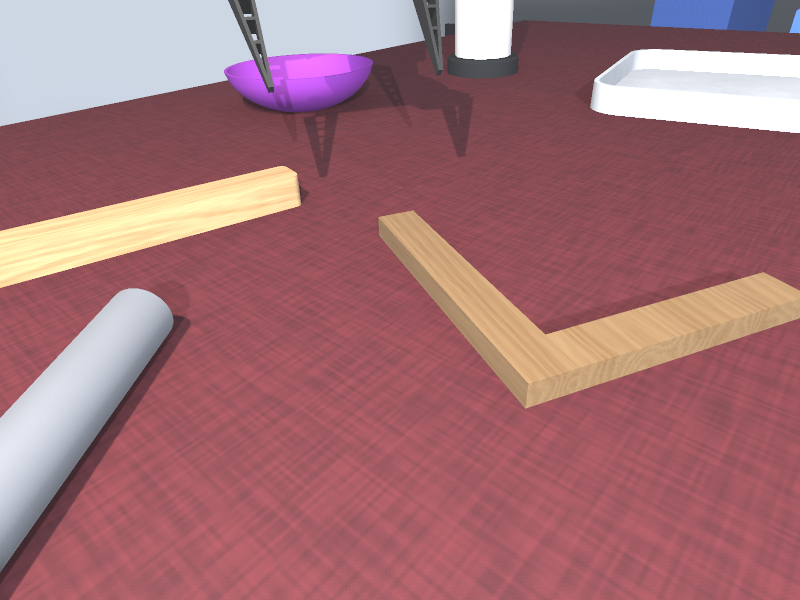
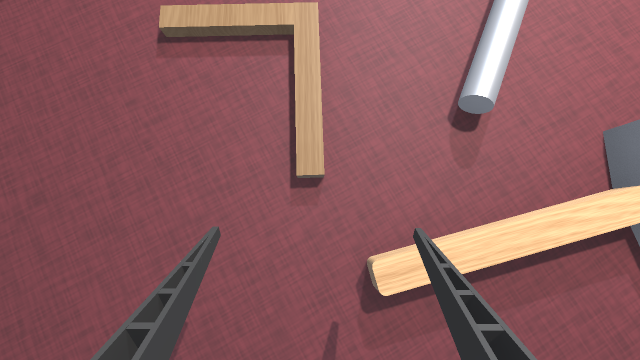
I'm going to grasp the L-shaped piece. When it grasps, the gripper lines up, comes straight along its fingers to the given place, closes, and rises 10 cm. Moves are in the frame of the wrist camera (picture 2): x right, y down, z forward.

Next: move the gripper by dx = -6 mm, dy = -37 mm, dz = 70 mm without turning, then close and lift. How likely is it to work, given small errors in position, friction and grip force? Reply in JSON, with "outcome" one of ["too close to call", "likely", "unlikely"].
{"outcome": "too close to call"}
